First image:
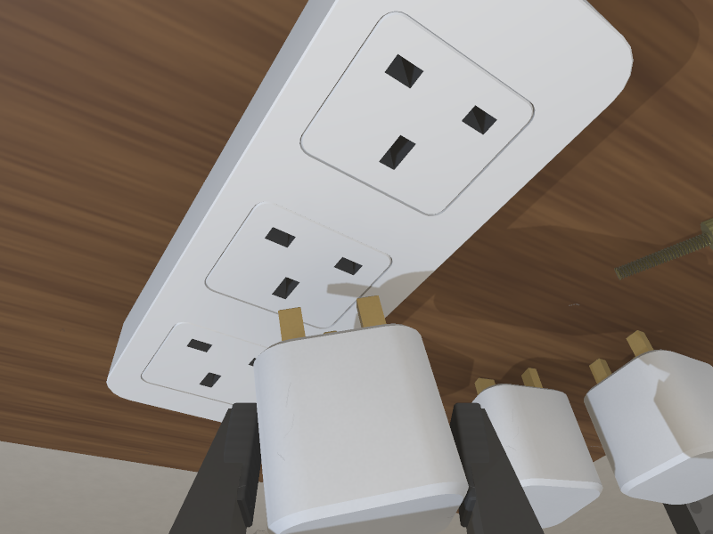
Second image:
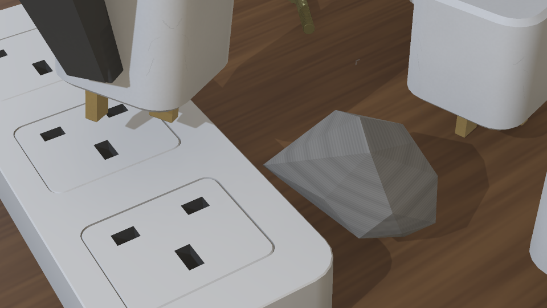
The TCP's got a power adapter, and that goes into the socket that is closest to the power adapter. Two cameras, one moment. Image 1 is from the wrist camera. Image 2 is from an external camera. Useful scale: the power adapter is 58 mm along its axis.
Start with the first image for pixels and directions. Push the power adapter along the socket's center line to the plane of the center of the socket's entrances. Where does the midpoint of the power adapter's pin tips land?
(328, 301)

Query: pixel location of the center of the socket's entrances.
(298, 273)

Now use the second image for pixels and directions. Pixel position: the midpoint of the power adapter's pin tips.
(142, 109)

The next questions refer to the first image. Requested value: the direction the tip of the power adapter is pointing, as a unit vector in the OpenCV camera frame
[-0.19, -0.76, 0.62]

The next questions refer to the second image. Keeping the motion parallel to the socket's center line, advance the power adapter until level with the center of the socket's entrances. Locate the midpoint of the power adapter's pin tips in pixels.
(145, 131)

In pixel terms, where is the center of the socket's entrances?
(96, 137)

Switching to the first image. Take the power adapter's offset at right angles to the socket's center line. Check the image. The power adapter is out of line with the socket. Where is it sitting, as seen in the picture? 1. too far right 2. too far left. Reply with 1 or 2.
1

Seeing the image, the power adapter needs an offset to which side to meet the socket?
The left

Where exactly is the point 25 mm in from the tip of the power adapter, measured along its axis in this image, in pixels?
(344, 401)

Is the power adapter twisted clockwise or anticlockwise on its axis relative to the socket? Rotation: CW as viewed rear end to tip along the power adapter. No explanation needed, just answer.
Anticlockwise

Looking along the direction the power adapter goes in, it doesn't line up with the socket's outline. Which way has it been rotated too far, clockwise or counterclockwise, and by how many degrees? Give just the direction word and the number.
counterclockwise 34

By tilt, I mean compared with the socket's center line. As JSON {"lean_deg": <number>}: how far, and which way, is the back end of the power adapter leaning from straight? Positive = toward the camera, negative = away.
{"lean_deg": -6}

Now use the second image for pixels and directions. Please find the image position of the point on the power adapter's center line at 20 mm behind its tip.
(144, 53)

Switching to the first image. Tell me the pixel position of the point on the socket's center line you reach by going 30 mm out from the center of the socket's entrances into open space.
(297, 359)

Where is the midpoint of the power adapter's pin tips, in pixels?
(329, 324)

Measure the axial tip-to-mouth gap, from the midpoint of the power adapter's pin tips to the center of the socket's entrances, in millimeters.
8.8 mm

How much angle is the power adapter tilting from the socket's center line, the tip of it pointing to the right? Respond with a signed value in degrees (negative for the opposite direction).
-7

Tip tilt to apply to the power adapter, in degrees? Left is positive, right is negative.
-7°

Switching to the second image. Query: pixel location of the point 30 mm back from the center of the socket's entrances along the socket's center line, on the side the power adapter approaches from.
(80, 57)

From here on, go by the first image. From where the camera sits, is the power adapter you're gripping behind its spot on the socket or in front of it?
Behind

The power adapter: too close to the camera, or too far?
Too far

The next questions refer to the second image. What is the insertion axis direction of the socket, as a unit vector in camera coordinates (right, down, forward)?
[0.02, 0.77, 0.64]

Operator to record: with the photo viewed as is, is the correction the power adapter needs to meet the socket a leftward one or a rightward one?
Leftward

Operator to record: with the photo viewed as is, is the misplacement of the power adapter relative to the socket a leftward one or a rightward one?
Rightward
